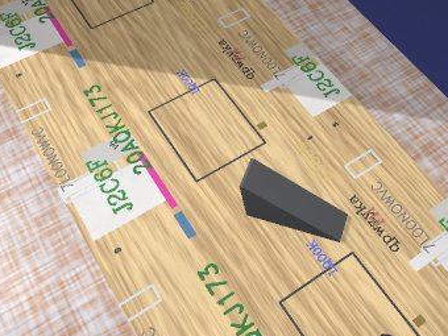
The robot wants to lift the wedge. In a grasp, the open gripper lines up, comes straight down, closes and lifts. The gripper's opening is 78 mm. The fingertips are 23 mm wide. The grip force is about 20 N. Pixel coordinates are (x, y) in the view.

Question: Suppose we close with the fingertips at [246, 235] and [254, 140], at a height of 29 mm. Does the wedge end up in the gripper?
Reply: Yes
